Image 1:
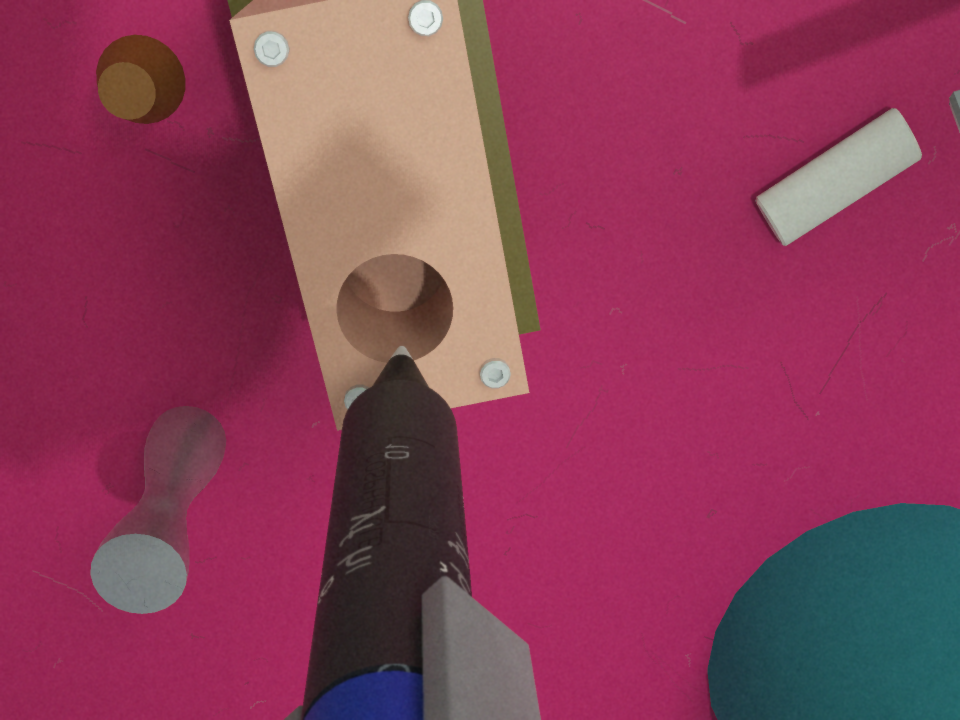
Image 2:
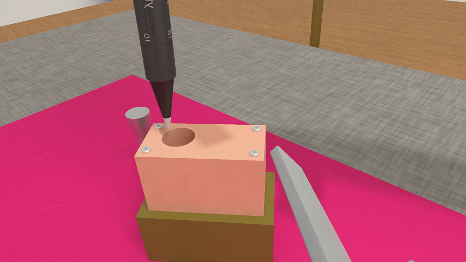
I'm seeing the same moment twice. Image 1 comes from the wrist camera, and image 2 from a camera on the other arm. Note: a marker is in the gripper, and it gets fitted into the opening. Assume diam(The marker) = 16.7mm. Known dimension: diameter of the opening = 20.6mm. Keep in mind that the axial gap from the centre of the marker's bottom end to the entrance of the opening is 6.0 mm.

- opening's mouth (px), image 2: [178, 136]
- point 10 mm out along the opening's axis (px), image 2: [176, 123]
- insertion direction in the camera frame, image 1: [-0.07, -0.39, 0.92]
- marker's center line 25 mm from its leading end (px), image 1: [400, 406]
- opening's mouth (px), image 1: [395, 309]
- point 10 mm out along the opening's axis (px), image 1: [395, 330]
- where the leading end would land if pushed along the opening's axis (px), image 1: [401, 337]
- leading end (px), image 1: [401, 350]
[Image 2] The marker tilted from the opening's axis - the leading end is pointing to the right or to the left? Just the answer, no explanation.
left
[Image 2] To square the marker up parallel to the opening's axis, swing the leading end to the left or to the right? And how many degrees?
right, 2°
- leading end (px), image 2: [168, 128]
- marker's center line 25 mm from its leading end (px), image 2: [163, 91]
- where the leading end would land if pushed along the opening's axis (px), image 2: [170, 136]
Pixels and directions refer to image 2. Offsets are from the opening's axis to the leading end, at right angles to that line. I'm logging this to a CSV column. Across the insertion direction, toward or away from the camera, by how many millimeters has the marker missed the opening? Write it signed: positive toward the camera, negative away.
-1.9
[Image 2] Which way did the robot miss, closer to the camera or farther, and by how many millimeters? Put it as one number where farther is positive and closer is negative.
+1.9 mm
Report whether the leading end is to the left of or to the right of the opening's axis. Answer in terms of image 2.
left
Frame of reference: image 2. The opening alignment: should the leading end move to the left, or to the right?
right
